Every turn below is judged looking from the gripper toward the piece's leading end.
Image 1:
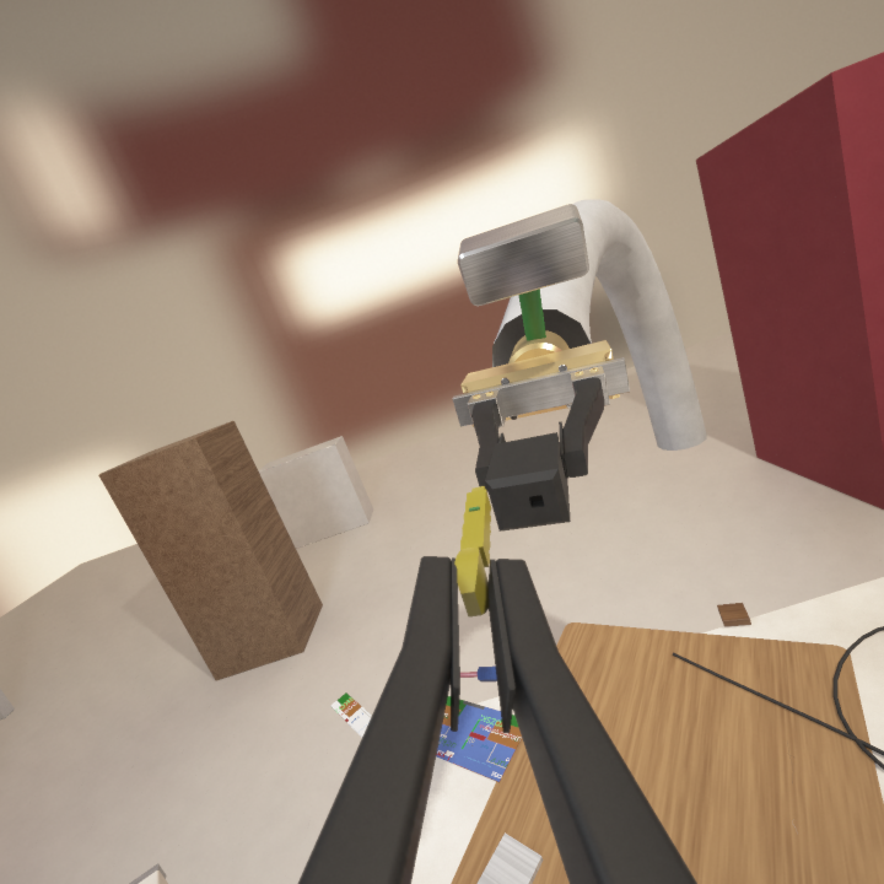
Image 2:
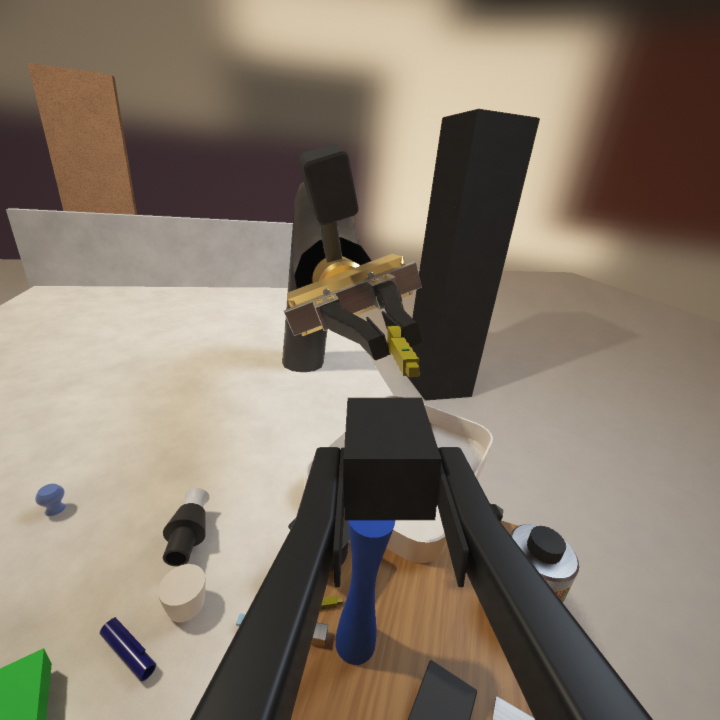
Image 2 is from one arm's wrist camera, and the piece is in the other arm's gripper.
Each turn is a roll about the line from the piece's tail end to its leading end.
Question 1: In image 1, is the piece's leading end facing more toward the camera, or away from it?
away
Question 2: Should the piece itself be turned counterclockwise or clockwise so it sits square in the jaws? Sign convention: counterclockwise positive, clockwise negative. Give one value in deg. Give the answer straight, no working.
-18
